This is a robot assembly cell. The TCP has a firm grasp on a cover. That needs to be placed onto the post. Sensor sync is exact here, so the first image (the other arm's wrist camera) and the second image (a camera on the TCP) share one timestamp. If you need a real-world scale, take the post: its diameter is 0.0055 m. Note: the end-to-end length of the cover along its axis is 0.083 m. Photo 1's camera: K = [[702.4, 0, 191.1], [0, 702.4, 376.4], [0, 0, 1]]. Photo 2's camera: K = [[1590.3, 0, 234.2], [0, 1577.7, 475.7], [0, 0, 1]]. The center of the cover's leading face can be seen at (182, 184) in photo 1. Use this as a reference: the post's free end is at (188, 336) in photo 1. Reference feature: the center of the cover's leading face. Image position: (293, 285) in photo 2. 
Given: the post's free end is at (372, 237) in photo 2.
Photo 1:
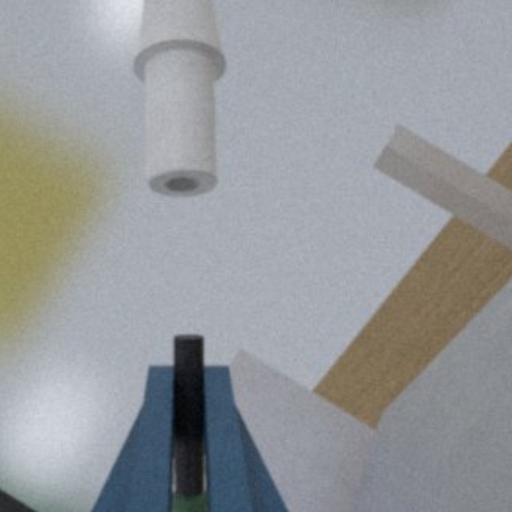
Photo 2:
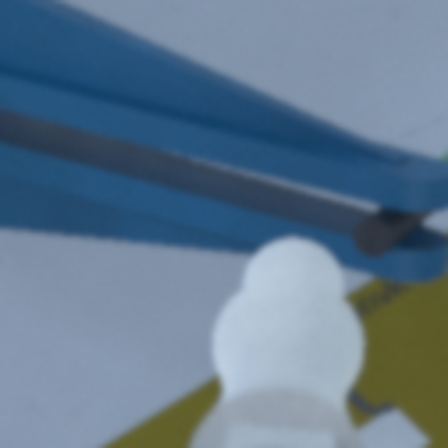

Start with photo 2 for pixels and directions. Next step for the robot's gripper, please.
Tilt the cover's rear end 20° left, pivoting on its leading end. Move the cover 0.0009 m right and 0.0009 m down in the image. Then push it straight on.
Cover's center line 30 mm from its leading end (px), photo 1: (178, 19)
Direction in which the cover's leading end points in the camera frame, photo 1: [0.02, 0.99, -0.12]
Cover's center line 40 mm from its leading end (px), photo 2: (282, 415)
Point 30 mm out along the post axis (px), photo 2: (288, 303)
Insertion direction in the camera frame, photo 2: [0.40, -0.38, 0.83]
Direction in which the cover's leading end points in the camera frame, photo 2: [0.06, -0.43, 0.90]
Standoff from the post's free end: 0.0262 m
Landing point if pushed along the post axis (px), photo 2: (365, 230)
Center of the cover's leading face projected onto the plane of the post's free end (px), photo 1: (183, 337)
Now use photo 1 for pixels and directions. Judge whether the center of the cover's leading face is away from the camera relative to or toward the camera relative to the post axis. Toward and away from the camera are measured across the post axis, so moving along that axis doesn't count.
Toward
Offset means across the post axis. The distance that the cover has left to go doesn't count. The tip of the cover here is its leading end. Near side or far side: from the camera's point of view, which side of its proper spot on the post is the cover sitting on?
Near side
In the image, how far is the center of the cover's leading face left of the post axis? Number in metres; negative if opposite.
0.0009
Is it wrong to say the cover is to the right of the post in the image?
Yes
